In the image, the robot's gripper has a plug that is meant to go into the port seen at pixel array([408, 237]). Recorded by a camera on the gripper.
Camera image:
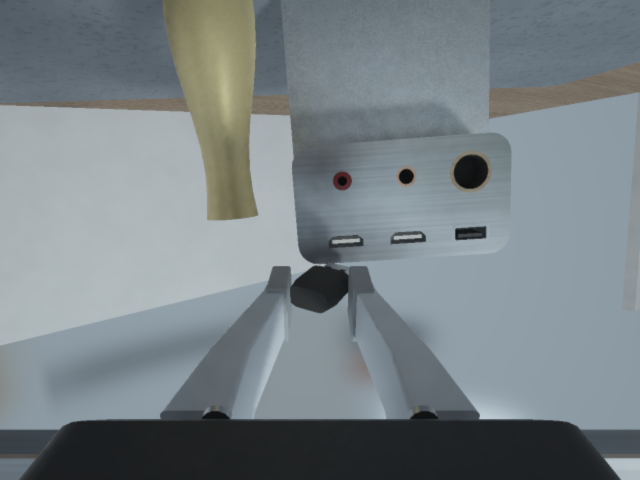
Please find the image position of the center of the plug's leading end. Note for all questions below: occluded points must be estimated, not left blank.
x=339, y=269

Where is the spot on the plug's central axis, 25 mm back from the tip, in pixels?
x=309, y=297

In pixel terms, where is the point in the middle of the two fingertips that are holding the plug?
x=319, y=289

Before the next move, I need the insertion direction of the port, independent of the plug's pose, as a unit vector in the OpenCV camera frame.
[0.03, -0.18, 0.98]

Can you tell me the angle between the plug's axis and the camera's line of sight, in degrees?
34.3°

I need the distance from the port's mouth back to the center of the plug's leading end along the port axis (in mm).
5 mm

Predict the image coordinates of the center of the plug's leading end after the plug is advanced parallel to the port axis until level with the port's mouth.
x=339, y=266

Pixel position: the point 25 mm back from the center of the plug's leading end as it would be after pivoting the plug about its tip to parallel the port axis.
x=342, y=288

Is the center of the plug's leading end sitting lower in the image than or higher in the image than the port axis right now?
lower

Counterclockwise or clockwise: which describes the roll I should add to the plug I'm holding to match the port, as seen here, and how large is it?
Counterclockwise, 7.0°.

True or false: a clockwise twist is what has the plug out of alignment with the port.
True

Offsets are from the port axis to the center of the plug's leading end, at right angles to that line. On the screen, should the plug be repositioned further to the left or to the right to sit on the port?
It should be repositioned further to the right.

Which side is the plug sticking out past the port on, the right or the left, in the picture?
left

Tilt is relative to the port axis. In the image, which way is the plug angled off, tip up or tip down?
Tip up
